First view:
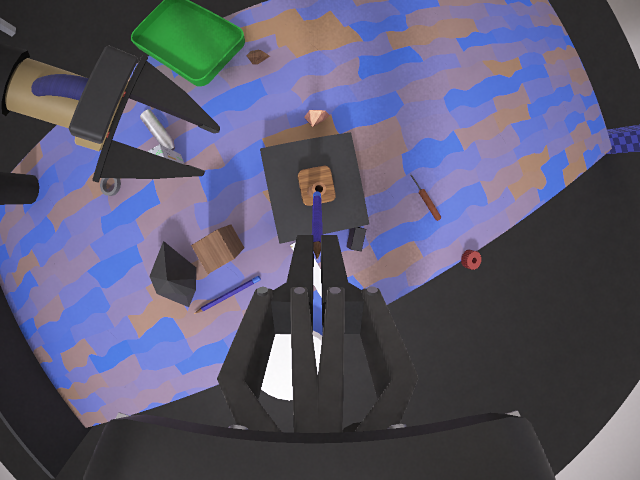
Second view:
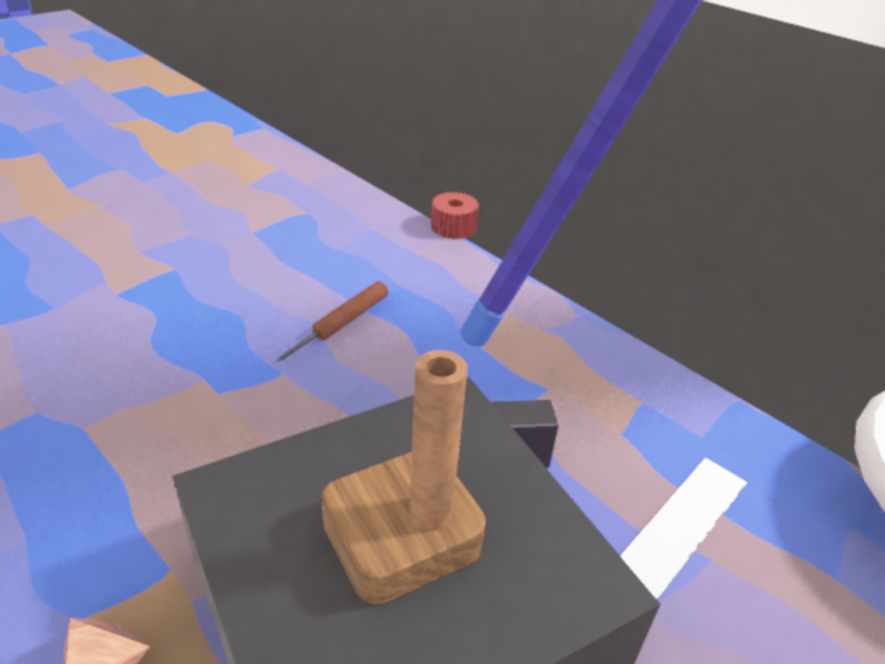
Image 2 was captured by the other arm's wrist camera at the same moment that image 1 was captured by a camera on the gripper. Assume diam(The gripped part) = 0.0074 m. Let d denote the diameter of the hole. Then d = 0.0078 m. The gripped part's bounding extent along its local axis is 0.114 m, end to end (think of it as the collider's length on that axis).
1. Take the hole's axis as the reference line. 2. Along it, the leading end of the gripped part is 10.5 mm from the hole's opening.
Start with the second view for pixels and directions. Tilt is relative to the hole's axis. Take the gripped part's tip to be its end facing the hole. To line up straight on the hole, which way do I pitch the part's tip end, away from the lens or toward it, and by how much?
Away from the lens, 2°
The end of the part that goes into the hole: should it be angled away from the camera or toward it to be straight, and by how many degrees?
Away from the camera, 2°
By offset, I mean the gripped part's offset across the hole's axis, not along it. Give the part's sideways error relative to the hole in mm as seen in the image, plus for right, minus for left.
+7.0 mm
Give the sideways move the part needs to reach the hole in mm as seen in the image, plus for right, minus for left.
-7.0 mm
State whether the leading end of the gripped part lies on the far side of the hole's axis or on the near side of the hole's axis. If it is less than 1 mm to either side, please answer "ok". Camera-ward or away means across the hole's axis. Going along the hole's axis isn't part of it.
ok
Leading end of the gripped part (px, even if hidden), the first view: (317, 194)
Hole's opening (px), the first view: (319, 188)
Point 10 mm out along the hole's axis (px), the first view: (320, 188)
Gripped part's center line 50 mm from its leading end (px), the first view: (317, 215)
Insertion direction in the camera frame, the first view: [-0.12, -0.12, 0.99]
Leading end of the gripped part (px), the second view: (471, 338)
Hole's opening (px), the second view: (441, 366)
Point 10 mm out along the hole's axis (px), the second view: (443, 336)
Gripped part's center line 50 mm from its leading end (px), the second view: (576, 168)
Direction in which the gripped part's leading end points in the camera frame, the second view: [-0.41, 0.72, 0.56]
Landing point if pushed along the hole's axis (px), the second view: (468, 370)
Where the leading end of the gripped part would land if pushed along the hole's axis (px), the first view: (315, 195)
